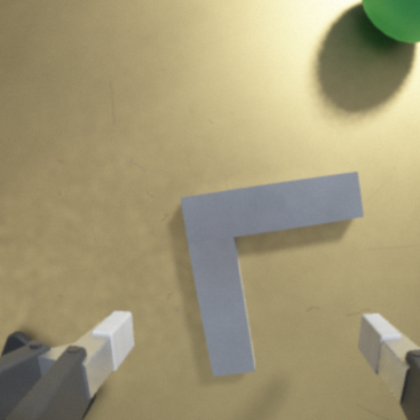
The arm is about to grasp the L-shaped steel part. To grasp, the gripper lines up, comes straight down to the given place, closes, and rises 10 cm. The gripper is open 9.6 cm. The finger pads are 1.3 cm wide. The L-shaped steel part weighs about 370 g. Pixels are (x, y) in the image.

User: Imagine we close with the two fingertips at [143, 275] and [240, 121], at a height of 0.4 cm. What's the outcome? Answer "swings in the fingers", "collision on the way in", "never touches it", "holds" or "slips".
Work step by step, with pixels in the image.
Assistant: Way in: clear.
The fingers overlap it by 0.9 cm from their tips.
They meet a corner or a slope.
That's too steep for friction to hold.
Answer: slips
